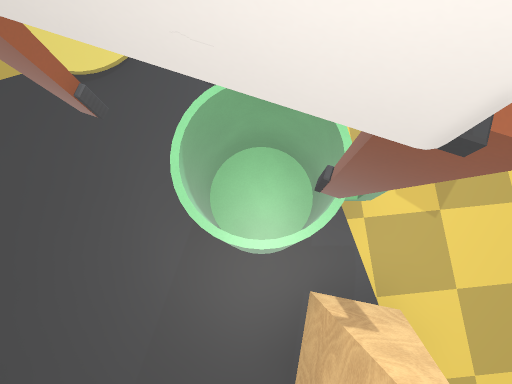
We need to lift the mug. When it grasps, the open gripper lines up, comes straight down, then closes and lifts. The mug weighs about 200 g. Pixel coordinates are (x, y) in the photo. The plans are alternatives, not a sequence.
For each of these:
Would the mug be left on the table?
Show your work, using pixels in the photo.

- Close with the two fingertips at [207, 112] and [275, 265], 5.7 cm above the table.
Way in: clear.
The fingers overlap it by 3.1 cm from their tips.
Width at the pads: 6.9 cm
Once gripped, the pads press on it about 20° from head-on.
Weight: about 200 g
Center of mass: [273, 184], 1.8 cm horizontally from the middle of where it's gripped
The pads can hold that.
Answer: No

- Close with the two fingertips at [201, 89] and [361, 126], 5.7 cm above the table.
Way in: clear.
The fingers overlap it by 3.1 cm from their tips.
They only catch its edge, so the first finger pushes it aside.
Answer: Yes

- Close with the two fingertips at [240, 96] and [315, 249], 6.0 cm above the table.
Way in: clear.
The fingers overlap it by 2.8 cm from their tips.
Width at the pads: 7.0 cm
Once gripped, the pads press on it about 10° from head-on.
Weight: about 200 g
Center of mass: [273, 184], 0.2 cm horizontally from the middle of where it's gripped
The pads can hold that.
Answer: No

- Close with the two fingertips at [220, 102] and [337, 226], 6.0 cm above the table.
Way in: clear.
The fingers overlap it by 2.8 cm from their tips.
Width at the pads: 7.0 cm
Once gripped, the pads press on it about 20° from head-on.
Weight: about 200 g
Center of mass: [273, 184], 0.8 cm horizontally from the middle of where it's gripped
The pads can hold that.
Answer: No

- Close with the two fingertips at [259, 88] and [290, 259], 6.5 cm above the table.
Way in: clear.
The fingers overlap it by 2.4 cm from their tips.
Width at the pads: 7.1 cm
Once gripped, the pads press on it about 10° from head-on.
Weight: about 200 g
Center of mass: [273, 184], 0.1 cm horizontally from the middle of where it's gripped
The pads can hold that.
Answer: No

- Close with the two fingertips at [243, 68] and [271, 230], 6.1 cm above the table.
Way in: a finger hits the mug at [271, 238].
Answer: Yes
